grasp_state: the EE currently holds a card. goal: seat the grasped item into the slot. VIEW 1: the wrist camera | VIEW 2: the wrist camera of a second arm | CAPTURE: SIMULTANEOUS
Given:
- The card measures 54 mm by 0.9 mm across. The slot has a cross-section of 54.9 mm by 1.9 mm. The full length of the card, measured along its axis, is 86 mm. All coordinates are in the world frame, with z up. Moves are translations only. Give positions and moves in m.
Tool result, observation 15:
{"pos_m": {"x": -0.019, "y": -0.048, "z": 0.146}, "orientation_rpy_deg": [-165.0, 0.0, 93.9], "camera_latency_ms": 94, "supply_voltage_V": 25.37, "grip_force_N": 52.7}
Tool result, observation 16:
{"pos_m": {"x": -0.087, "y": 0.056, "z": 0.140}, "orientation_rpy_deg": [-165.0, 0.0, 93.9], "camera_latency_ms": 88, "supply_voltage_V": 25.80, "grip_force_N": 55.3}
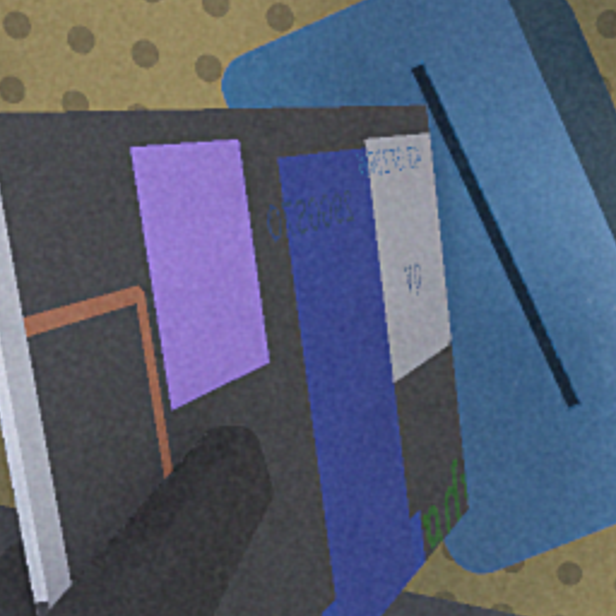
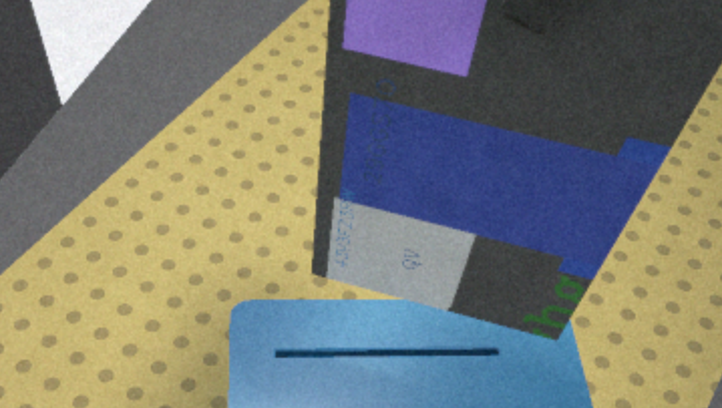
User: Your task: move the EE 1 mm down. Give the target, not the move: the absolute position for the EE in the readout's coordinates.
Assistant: {"x": -0.087, "y": 0.056, "z": 0.139}
